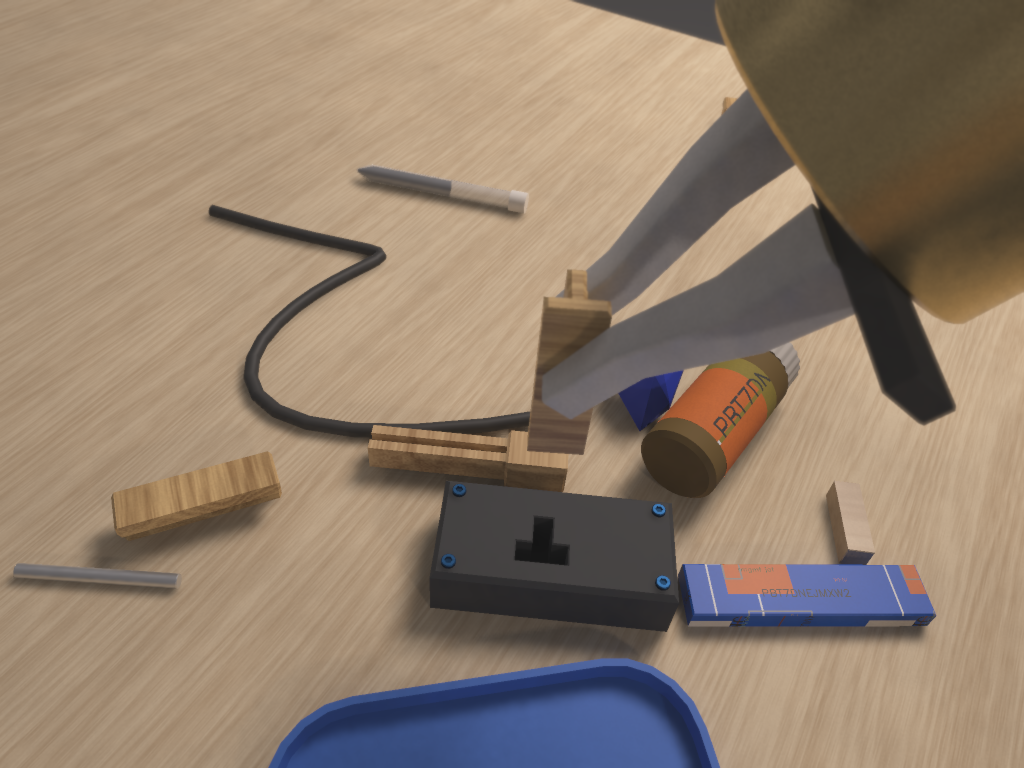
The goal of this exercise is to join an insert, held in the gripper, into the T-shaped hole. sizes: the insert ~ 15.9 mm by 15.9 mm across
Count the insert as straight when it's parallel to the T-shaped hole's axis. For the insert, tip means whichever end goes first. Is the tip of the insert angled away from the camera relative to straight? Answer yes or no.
yes

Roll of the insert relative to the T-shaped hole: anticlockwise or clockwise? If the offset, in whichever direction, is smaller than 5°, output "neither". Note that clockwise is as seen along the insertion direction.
neither

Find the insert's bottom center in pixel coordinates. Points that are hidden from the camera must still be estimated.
(555, 433)

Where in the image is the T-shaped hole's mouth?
(542, 539)

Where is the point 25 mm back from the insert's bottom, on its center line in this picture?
(564, 375)

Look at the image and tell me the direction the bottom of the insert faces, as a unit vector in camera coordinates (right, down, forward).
[-0.06, 0.66, 0.75]

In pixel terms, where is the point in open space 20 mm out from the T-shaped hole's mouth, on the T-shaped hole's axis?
(547, 505)

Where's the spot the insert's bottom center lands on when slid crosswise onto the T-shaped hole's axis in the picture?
(559, 433)

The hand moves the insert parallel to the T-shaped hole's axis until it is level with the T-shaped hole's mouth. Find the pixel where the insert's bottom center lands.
(538, 539)
